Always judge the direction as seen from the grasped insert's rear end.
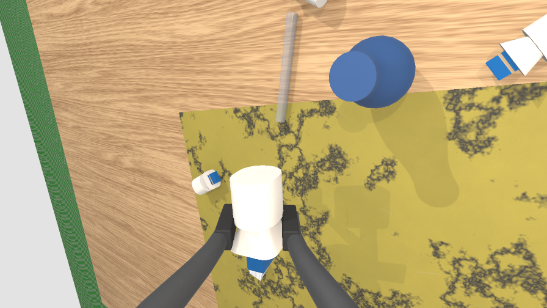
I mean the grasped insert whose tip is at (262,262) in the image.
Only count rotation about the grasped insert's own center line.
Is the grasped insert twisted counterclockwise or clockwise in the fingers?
clockwise
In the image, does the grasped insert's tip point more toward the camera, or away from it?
away
